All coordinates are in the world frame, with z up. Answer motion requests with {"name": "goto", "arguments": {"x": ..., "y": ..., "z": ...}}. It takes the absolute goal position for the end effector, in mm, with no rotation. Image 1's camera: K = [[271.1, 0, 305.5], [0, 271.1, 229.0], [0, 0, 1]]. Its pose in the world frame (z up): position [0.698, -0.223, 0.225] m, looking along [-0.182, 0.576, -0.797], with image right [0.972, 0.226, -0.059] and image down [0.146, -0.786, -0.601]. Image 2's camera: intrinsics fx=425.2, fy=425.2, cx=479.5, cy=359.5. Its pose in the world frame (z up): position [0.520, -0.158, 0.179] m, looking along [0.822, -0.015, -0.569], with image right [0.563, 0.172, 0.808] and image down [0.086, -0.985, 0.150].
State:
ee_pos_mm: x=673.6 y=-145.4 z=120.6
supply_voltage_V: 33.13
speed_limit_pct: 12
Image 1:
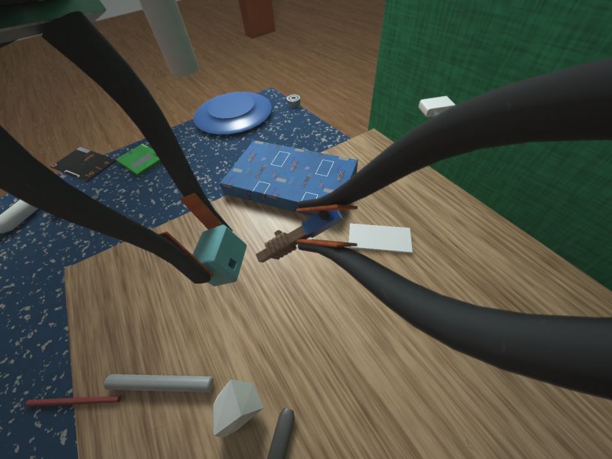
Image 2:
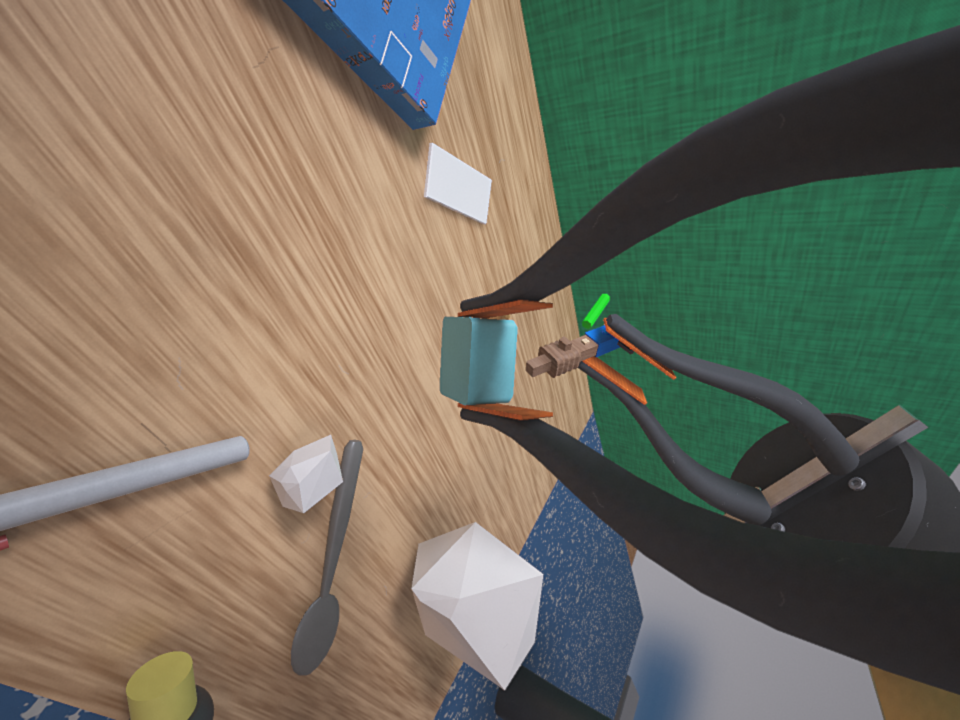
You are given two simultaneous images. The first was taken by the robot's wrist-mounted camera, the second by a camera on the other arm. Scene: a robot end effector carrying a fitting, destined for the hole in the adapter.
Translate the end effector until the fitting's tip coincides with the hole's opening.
{"name": "goto", "arguments": {"x": 659.2, "y": -148.8, "z": 116.3}}
